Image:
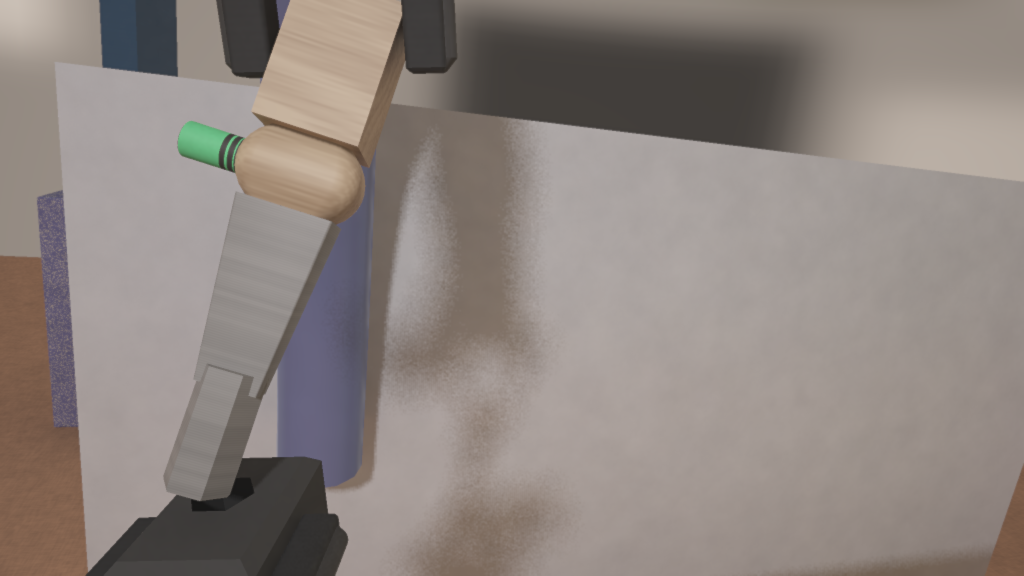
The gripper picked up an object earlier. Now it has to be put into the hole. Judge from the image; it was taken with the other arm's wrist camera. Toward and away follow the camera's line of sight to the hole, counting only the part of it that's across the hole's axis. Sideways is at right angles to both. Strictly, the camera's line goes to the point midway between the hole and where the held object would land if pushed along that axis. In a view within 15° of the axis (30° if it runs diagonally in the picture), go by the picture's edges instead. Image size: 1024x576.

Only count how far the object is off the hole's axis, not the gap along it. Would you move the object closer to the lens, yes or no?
No

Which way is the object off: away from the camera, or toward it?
toward

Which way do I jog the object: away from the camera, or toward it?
away

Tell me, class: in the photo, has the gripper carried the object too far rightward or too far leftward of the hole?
It has carried it too far leftward.

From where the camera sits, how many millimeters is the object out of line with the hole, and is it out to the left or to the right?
3.6 mm, to the left

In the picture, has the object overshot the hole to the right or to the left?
It has overshot to the left.

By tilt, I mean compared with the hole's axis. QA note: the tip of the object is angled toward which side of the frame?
Left

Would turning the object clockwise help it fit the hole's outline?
Yes.

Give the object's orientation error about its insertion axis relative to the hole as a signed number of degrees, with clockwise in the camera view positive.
-3.4°

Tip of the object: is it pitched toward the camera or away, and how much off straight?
Toward, 8.0°
